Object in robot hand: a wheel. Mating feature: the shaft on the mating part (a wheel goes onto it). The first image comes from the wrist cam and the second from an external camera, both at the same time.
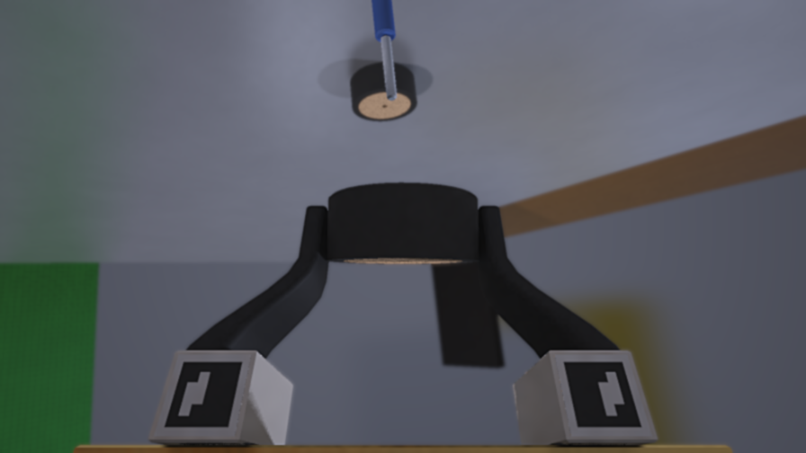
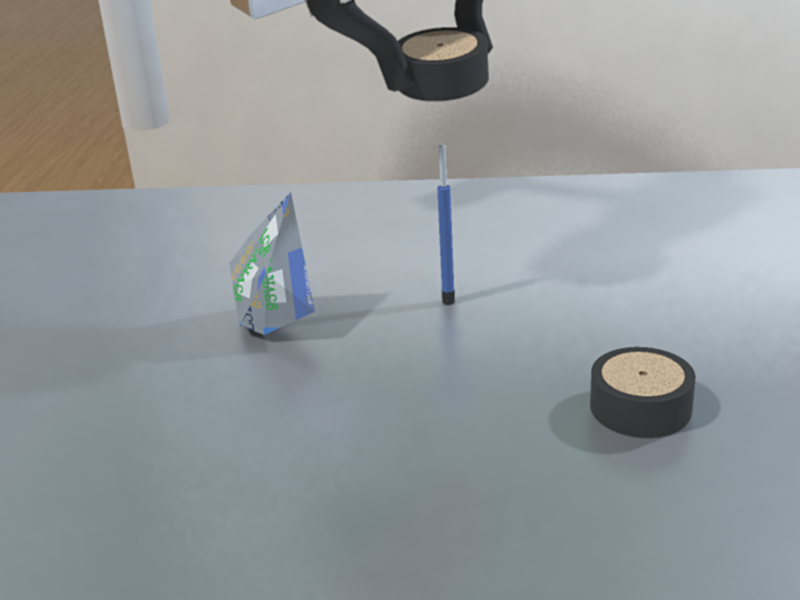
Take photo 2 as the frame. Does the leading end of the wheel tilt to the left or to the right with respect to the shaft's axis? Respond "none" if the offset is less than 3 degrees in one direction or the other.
none

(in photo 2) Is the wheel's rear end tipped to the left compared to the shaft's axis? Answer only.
yes

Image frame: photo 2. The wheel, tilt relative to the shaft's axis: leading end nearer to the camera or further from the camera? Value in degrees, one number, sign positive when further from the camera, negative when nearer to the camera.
6.7

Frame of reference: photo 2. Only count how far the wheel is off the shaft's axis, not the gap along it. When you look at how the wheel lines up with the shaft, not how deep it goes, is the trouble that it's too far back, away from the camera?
No

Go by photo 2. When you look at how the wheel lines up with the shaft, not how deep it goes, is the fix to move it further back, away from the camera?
Yes

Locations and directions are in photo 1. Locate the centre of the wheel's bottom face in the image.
x=403, y=199

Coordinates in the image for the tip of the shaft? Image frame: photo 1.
x=392, y=99

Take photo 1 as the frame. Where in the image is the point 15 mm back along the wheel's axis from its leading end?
x=403, y=248

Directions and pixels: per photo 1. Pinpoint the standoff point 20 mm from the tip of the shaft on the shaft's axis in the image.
x=398, y=158

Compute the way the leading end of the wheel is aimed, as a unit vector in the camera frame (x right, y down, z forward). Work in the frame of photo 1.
[0.00, -0.99, 0.13]

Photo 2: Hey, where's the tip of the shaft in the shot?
x=442, y=145

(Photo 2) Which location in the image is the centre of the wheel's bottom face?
x=442, y=82

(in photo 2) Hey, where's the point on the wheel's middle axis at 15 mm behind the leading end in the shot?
x=440, y=52

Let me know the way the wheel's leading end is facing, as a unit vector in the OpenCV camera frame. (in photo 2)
[0.09, 0.81, 0.58]

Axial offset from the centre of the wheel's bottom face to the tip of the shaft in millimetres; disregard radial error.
32.3 mm

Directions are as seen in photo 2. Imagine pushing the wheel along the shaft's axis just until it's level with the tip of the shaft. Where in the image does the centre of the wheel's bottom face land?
x=445, y=145

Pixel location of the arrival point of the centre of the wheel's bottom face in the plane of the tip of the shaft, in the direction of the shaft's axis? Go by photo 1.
x=392, y=102

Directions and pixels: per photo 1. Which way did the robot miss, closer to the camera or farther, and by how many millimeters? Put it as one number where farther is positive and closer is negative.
+2.1 mm
